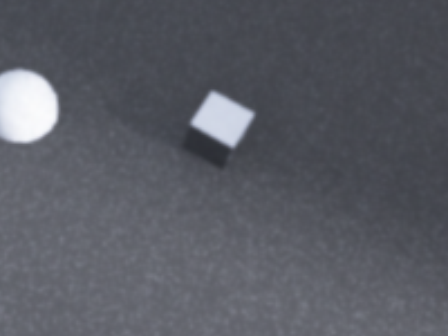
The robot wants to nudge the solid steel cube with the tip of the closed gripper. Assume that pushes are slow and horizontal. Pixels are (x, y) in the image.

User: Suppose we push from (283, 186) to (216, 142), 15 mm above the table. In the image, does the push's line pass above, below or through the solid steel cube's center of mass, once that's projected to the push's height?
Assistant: Below it

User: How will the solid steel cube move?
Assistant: It slides, and turns clockwise by about 35° (seen from above).
